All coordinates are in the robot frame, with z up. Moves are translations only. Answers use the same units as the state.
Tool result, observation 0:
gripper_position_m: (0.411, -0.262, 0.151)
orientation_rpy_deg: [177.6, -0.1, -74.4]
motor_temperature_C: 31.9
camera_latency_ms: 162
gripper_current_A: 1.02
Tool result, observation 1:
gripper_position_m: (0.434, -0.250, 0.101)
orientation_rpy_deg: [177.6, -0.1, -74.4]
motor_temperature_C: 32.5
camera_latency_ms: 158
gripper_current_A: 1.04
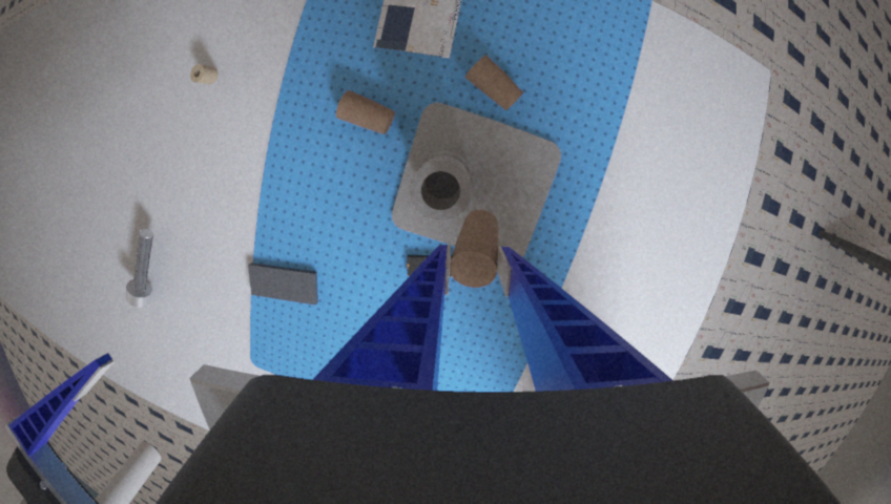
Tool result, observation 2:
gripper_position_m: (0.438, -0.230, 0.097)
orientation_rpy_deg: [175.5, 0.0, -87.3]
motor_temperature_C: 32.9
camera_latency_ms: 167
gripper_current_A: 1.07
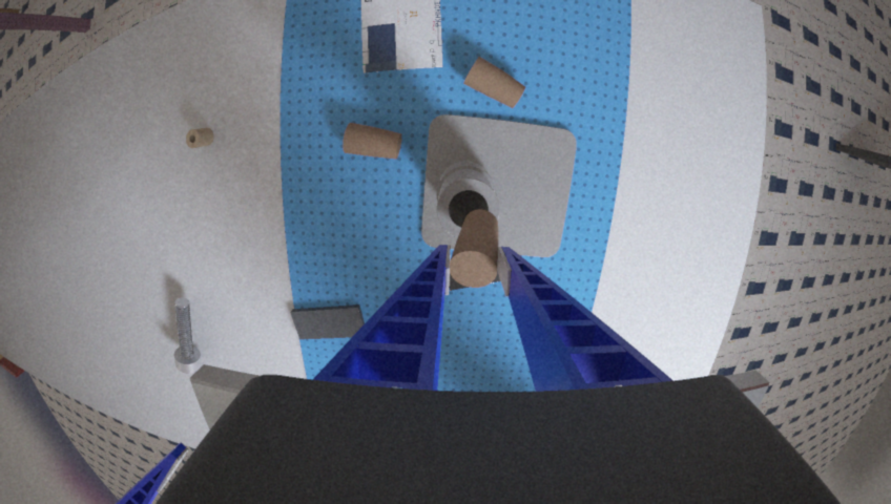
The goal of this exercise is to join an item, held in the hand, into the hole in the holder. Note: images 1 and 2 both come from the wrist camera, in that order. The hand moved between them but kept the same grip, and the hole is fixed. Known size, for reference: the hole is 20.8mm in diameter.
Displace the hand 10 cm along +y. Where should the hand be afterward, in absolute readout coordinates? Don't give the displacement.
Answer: (0.438, -0.130, 0.097)
